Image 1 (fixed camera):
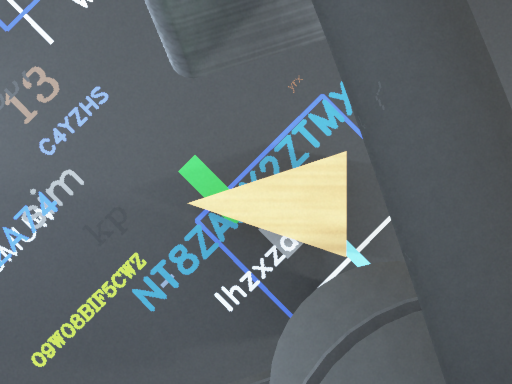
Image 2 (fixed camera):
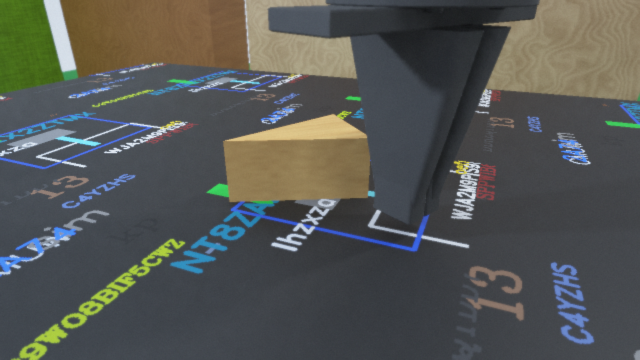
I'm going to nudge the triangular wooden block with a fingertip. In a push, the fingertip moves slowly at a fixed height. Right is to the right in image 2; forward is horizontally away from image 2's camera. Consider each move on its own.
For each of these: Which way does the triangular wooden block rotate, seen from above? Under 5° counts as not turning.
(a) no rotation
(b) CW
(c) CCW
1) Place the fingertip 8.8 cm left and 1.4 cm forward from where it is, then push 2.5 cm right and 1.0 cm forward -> a
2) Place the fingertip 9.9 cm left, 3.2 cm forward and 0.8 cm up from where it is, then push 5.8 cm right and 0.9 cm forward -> a
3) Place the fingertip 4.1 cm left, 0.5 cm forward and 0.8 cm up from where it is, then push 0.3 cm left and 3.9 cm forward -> b
